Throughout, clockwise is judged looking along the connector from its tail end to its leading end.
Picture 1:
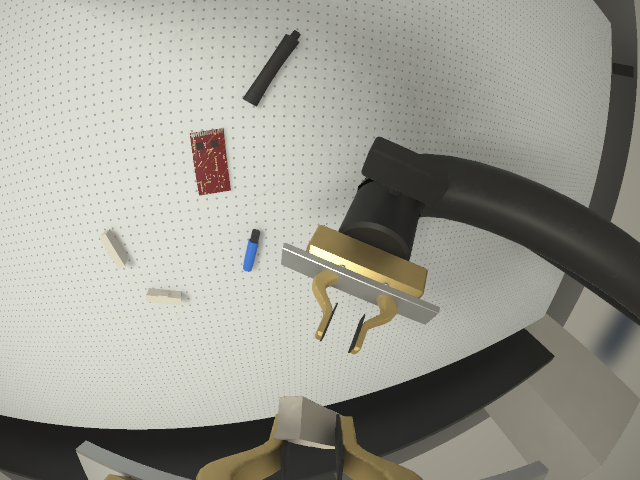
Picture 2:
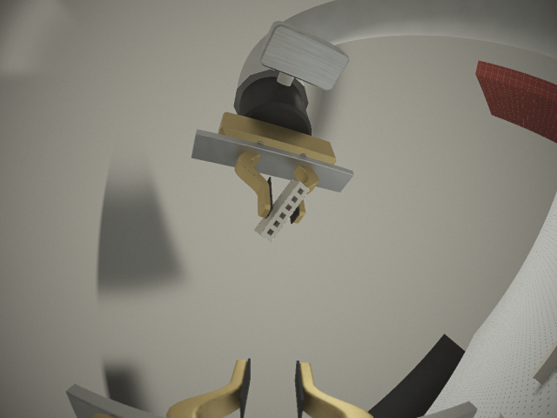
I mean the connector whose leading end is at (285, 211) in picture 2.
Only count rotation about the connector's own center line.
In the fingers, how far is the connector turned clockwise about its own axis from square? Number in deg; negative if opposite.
-26
